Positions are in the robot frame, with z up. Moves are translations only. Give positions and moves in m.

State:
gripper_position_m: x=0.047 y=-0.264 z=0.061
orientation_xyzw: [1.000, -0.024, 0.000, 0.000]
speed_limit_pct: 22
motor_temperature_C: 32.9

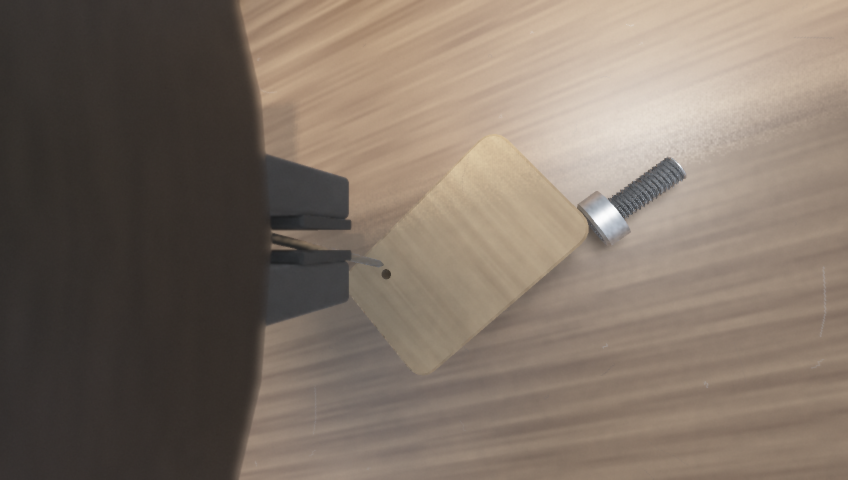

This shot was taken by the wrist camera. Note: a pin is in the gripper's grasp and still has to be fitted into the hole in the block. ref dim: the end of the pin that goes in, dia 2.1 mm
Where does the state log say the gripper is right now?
x=0.047 y=-0.264 z=0.061
